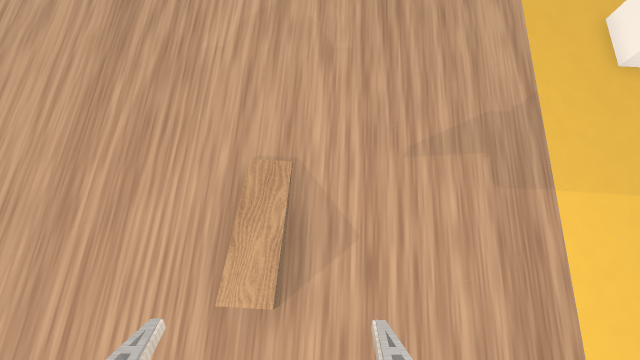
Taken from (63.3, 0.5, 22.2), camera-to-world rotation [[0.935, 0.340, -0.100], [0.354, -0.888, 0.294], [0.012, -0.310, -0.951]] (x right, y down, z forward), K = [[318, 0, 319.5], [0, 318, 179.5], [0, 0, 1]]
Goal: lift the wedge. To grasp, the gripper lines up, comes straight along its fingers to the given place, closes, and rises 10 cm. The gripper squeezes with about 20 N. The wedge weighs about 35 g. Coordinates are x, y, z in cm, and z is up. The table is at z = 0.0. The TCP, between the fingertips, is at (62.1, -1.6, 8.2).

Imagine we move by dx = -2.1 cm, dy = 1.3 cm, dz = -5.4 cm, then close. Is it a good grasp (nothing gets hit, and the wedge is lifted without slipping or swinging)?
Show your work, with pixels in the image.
Open fingertips: (186, 274) and (328, 275)
Their height above the table: 2.8 cm
Way in: clear.
The fingers overlap it by 0.7 cm from their tips.
Width at the pads: 3.1 cm
Once gripped, the pads press on it head-on.
Weight: about 35 g
Center of mass: (258, 246)
The pads can hold that.
Answer: Yes.

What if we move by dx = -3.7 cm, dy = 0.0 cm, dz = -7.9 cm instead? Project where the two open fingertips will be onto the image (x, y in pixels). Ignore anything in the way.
(168, 286) and (296, 287)

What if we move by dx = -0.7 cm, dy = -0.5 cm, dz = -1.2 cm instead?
(158, 326) and (349, 327)

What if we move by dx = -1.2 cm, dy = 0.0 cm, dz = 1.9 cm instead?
(110, 316) and (348, 317)

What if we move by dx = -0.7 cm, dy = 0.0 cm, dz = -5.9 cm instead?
(200, 305) and (343, 306)

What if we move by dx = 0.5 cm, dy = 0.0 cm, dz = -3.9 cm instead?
(207, 317) and (368, 318)

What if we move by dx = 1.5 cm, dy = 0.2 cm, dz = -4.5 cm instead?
(229, 319) and (385, 320)

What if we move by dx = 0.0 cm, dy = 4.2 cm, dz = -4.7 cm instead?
(237, 239) and (380, 240)

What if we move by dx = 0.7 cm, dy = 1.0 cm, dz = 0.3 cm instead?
(189, 306) and (397, 307)
